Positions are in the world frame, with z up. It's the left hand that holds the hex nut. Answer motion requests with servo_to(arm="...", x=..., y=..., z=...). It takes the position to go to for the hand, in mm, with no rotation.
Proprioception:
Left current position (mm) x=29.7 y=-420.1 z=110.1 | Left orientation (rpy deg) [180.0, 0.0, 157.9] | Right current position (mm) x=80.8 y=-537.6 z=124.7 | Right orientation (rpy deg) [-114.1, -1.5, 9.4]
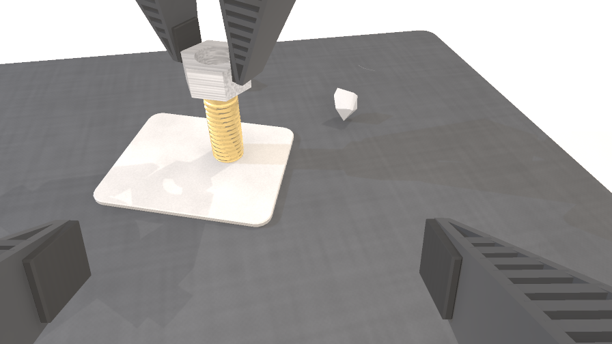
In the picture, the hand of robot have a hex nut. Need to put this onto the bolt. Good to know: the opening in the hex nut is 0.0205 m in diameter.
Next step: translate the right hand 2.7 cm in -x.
servo_to(arm="right", x=53.8, y=-537.6, z=124.7)
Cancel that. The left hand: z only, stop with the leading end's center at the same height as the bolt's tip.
servo_to(arm="left", x=29.7, y=-420.1, z=102.5)
